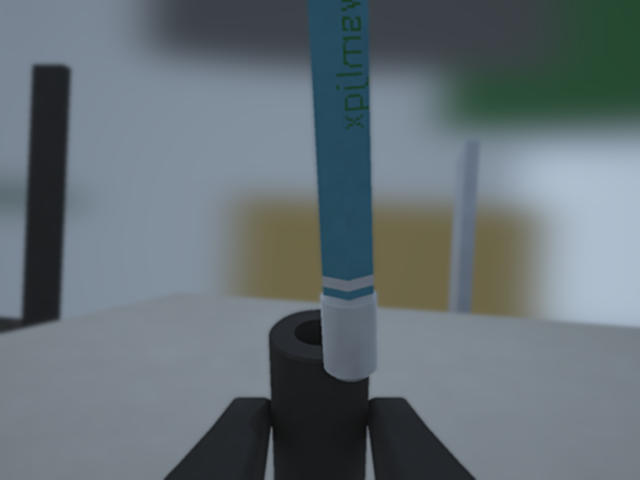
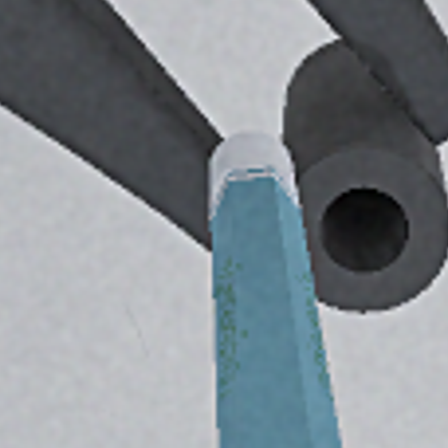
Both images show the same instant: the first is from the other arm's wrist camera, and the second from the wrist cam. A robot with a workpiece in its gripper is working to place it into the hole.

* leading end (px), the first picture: [351, 370]
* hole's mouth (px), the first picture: [319, 331]
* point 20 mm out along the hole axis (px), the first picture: [319, 202]
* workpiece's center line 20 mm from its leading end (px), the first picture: [345, 223]
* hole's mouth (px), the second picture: [364, 230]
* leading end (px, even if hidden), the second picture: [250, 168]
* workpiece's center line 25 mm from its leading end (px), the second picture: [259, 257]
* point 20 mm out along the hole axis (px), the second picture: [369, 308]
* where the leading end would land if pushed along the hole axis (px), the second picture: [250, 167]
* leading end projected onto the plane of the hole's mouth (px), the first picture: [351, 372]

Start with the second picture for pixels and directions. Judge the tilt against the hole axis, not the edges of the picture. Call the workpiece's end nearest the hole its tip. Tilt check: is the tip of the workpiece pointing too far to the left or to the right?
left

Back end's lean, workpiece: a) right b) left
a

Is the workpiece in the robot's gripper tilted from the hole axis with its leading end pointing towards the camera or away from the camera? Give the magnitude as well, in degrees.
0 degrees

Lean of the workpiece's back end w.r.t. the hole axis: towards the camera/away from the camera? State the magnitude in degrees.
0 degrees

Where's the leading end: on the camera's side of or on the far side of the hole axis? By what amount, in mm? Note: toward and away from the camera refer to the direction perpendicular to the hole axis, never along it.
5.4 mm to the camera's side

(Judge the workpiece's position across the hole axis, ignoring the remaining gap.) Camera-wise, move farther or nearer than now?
Farther

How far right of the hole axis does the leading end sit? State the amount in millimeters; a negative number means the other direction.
-9.8

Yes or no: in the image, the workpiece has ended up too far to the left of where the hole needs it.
Yes

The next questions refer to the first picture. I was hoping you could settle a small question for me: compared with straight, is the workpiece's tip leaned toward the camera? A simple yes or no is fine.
Yes

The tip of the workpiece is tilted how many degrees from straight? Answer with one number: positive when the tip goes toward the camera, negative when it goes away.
+2°
